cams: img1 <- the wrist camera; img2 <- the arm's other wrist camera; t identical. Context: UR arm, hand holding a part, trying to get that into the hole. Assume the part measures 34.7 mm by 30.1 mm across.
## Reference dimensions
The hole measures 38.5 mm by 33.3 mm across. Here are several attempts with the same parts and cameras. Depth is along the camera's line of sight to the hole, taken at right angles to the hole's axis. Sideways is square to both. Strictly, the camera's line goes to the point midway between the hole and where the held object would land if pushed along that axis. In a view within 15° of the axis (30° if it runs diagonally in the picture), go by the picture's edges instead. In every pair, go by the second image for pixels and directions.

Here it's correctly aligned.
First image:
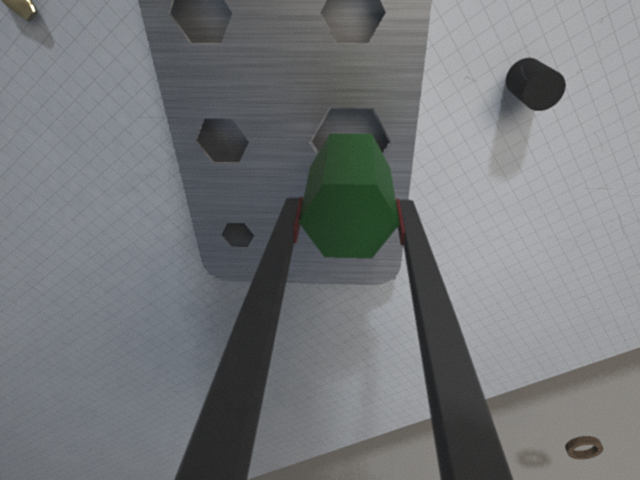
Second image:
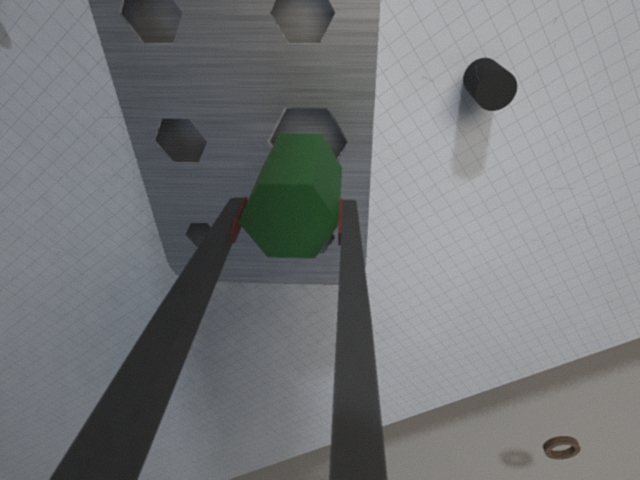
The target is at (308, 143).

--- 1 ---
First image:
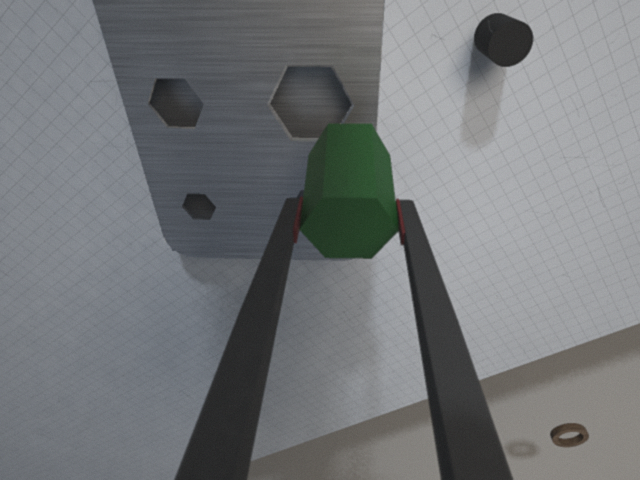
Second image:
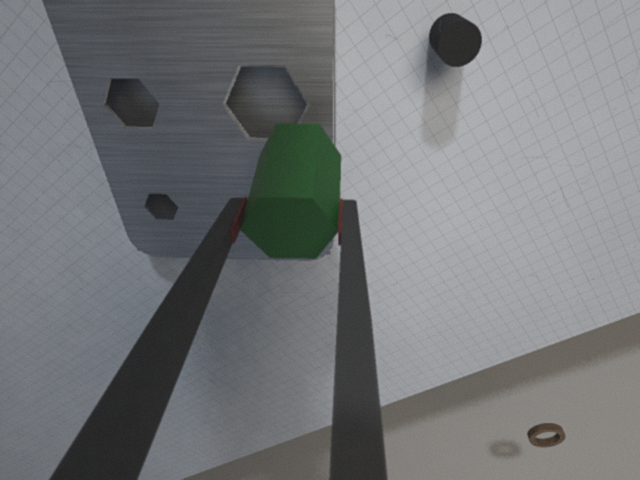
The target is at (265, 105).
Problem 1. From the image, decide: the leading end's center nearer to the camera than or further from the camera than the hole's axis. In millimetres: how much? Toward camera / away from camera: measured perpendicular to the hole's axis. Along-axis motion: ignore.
Further, 3.4 mm

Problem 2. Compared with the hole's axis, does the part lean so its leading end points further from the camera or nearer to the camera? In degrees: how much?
Nearer, 10 degrees
